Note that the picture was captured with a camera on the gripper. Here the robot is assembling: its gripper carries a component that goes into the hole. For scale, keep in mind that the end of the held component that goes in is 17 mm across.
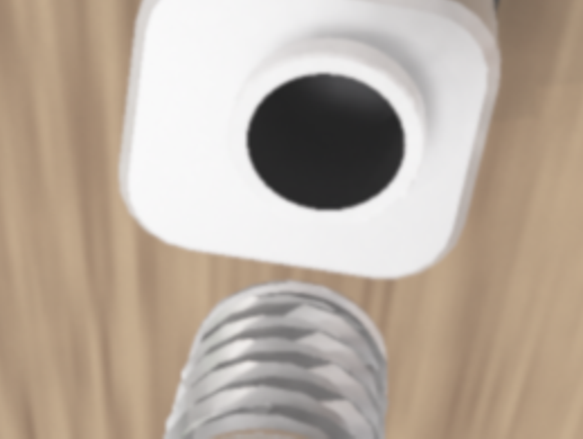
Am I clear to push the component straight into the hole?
Yes. It's lined up and straight, so slide it straight in.
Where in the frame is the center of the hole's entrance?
(326, 143)
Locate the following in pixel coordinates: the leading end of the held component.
(291, 354)
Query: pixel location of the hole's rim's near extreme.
(338, 73)
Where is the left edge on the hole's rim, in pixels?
(245, 131)
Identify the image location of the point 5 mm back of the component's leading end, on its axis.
(283, 399)
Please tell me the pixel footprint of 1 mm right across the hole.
8.8
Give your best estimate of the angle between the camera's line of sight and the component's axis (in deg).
42
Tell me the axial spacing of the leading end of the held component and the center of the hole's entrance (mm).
33
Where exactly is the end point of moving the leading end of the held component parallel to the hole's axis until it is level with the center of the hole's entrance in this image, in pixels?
(328, 147)
